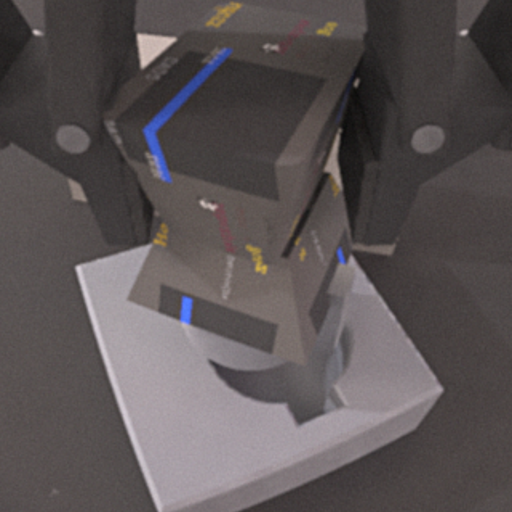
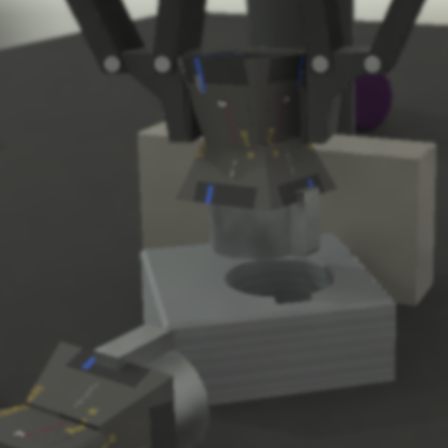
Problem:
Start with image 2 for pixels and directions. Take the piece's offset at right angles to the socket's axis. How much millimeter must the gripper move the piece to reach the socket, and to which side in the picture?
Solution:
6.6 mm to the right

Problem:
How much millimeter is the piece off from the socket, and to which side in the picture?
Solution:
6.6 mm to the left

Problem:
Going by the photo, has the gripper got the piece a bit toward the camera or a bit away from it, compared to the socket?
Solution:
A bit away from the camera, 1.5 mm.

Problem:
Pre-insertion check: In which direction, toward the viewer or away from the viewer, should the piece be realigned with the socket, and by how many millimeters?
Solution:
Toward the viewer, 1.5 mm

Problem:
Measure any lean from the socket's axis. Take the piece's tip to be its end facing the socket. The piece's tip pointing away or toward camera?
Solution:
toward

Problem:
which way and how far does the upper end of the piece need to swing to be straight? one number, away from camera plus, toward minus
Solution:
-5°

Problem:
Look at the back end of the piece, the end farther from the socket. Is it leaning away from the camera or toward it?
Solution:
Away
